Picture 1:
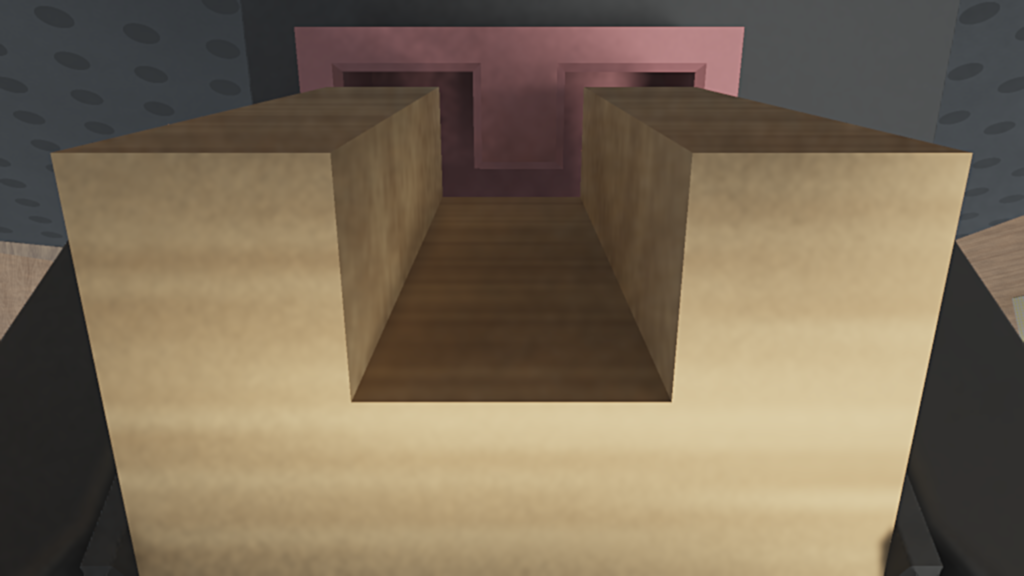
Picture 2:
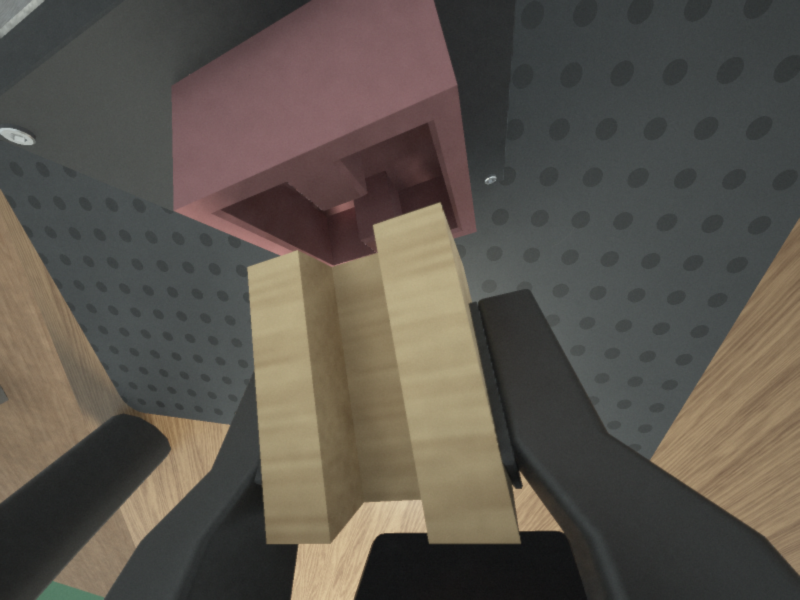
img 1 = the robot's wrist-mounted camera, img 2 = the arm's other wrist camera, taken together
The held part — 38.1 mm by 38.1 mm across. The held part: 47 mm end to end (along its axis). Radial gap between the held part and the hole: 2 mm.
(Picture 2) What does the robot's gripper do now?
It's lined up and straight, so push it straight in.
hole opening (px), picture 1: [518, 244]
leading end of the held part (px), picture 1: [511, 262]
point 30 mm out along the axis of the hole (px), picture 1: [520, 335]
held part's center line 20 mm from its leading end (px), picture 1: [511, 331]
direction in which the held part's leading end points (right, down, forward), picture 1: [0.00, -0.33, 0.95]
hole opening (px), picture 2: [363, 223]
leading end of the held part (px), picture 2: [376, 266]
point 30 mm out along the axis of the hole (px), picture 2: [385, 346]
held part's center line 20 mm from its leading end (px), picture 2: [390, 350]
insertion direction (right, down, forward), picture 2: [-0.18, -0.96, 0.21]
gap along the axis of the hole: 11.1 mm
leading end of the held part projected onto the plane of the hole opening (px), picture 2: [368, 224]
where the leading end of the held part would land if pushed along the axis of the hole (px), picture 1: [511, 237]
